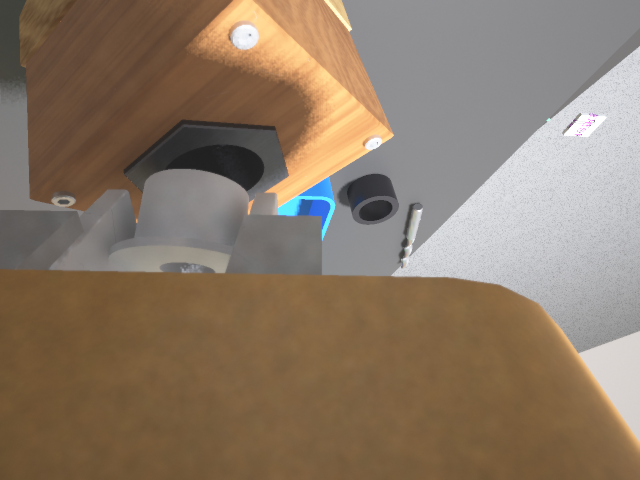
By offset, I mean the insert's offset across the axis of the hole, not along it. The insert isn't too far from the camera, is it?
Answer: No, it isn't.
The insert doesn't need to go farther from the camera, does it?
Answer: Yes, it does.
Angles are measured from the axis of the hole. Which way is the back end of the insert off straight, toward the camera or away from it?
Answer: Away from the camera, by 3.4°.
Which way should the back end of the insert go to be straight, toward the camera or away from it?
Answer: Toward the camera, by 3.4°.
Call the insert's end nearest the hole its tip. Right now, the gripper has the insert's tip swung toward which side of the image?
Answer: Right
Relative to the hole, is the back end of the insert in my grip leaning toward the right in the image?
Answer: No
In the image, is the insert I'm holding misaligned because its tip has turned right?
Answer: Yes
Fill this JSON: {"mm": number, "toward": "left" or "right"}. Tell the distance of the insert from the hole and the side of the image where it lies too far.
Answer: {"mm": 5.3, "toward": "left"}
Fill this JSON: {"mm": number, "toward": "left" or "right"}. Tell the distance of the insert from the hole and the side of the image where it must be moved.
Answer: {"mm": 5.3, "toward": "right"}
